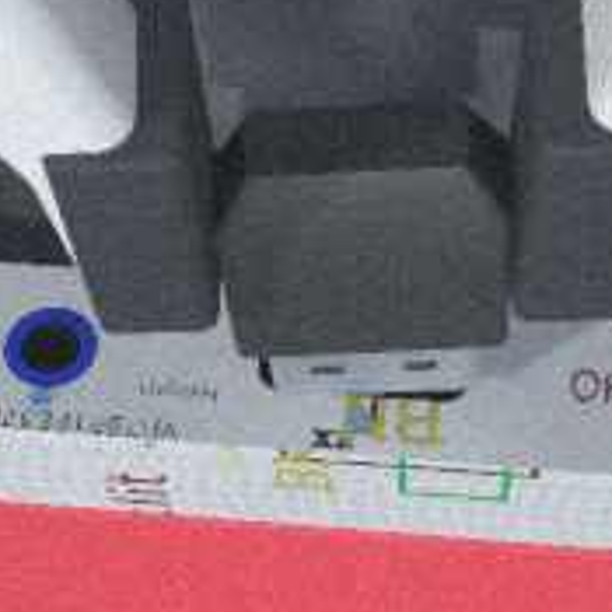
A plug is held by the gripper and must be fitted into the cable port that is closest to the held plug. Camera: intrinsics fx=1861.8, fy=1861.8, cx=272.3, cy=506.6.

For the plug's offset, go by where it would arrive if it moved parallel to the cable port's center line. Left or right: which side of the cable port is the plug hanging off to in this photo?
right

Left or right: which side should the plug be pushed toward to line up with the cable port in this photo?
left

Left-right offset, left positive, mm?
-1 mm

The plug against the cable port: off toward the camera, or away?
toward the camera

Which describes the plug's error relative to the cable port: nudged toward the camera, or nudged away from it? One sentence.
It's nudged toward the camera.

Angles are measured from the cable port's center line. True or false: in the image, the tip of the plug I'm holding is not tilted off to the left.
True

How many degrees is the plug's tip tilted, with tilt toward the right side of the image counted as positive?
2.1°

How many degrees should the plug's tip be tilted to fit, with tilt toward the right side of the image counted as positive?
-2.1°

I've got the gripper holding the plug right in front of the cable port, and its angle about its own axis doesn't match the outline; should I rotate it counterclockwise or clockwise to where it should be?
Rotate it 6.6° clockwise.

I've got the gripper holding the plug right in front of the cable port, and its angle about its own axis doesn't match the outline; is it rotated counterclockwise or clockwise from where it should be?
It's rotated 6.6° counterclockwise from where it should be.

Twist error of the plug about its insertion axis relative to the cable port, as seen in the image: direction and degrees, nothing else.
counterclockwise 6.6°
